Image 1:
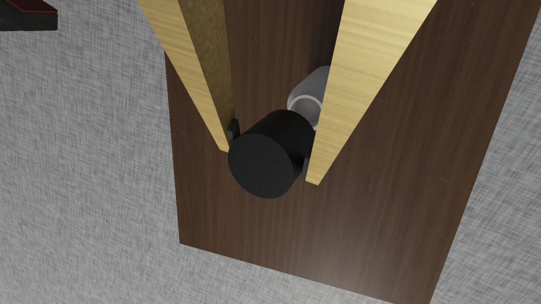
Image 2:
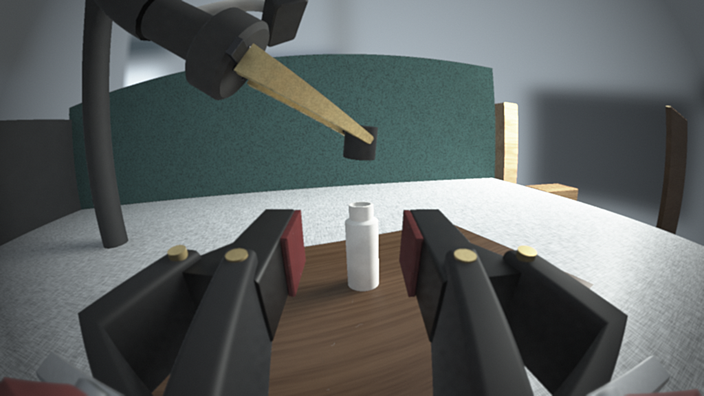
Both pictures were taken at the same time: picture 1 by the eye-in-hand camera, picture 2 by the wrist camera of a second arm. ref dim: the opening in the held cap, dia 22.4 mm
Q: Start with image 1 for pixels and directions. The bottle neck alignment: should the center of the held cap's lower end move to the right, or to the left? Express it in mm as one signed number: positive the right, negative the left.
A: -0.2

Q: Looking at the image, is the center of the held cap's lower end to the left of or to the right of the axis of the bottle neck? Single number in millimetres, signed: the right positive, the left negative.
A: 0.2

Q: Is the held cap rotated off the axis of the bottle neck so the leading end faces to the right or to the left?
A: right

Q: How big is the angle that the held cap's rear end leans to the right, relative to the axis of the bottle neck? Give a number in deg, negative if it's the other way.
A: -7.8

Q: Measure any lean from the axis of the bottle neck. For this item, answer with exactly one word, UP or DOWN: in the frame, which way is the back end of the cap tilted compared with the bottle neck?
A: DOWN

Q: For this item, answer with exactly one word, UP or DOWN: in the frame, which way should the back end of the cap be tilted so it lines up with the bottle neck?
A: UP

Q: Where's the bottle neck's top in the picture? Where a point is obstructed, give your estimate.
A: (305, 113)

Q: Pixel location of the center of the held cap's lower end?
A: (287, 138)

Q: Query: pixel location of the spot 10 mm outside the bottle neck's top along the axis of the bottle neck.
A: (301, 118)

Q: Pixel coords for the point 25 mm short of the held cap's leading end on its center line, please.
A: (261, 164)

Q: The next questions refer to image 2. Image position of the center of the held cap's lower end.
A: (358, 157)

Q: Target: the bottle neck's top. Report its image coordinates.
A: (360, 204)

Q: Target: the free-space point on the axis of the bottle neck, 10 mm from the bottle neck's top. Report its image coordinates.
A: (360, 192)

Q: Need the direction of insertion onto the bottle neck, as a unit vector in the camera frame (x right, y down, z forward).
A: [0.04, 0.97, 0.23]

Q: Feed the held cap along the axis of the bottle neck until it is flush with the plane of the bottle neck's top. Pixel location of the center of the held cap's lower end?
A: (360, 204)

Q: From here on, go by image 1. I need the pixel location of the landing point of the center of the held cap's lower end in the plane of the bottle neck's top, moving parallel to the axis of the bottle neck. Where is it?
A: (306, 113)
